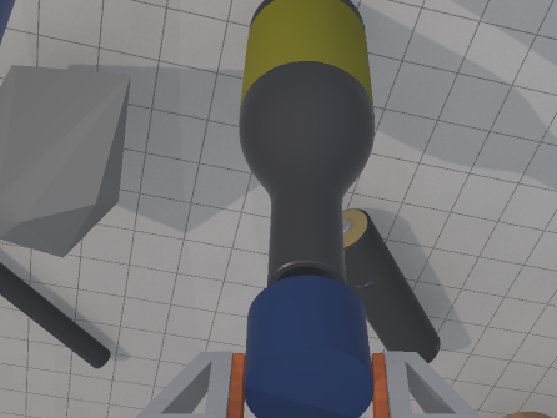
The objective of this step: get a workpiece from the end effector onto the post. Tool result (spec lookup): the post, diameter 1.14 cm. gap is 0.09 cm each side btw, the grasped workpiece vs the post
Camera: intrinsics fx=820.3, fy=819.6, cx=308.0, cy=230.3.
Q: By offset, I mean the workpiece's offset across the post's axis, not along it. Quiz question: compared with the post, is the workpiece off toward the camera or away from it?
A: Toward it
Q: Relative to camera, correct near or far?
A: Far
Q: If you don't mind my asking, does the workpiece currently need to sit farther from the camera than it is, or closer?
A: farther
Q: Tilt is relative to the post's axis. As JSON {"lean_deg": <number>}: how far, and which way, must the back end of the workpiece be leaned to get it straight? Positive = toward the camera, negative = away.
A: {"lean_deg": -5}
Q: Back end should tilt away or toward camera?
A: away
